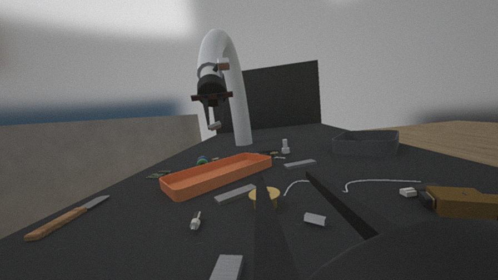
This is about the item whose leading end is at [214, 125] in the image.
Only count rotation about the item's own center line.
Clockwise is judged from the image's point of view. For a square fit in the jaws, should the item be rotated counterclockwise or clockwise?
clockwise

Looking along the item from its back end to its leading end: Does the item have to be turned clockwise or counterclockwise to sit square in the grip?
counterclockwise

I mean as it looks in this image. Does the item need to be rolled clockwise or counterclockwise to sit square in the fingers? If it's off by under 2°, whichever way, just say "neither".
clockwise
